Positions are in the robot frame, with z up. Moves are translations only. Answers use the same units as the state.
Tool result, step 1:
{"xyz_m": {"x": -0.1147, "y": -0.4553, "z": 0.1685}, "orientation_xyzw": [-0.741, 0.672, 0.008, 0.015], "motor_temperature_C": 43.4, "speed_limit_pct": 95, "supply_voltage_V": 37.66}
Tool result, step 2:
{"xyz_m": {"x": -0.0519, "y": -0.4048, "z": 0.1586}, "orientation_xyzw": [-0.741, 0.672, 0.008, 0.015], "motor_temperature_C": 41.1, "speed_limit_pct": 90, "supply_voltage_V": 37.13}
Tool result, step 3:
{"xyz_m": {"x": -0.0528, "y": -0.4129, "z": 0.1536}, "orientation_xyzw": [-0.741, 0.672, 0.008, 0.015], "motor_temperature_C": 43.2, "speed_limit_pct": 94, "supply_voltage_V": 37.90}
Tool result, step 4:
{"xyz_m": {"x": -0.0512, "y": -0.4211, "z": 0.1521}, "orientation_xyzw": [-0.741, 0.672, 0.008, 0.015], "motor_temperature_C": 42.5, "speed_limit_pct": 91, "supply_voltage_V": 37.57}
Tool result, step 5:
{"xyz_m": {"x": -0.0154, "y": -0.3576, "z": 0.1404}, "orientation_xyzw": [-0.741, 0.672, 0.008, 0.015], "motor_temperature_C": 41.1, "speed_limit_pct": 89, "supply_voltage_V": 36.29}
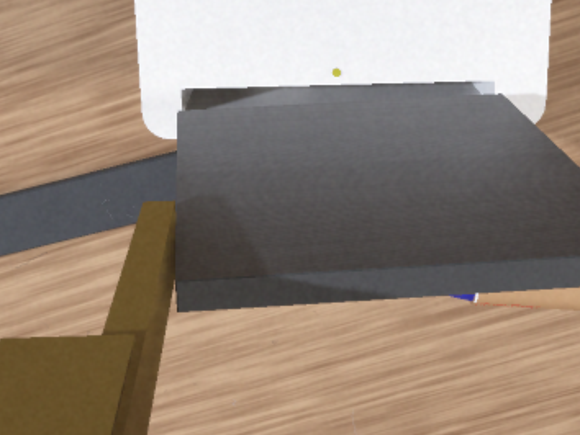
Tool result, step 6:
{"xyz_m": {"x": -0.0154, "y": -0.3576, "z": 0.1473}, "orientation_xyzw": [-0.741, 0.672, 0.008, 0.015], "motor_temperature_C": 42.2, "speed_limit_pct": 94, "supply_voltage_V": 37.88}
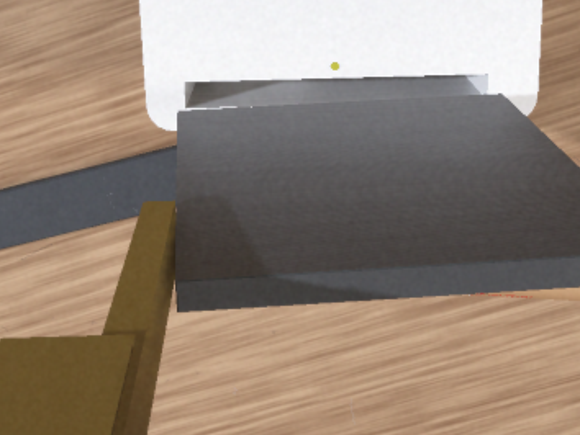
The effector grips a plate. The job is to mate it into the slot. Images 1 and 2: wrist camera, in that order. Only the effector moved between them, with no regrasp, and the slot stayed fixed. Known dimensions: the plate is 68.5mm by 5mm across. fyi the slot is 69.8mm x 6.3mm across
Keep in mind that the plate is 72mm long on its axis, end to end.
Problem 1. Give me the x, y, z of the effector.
{"x": -0.0154, "y": -0.3576, "z": 0.1473}
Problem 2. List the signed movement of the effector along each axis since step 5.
{"x": 0.0000, "y": 0.0000, "z": 0.0069}
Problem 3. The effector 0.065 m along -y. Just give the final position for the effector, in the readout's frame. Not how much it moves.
{"x": -0.0154, "y": -0.4226, "z": 0.1473}
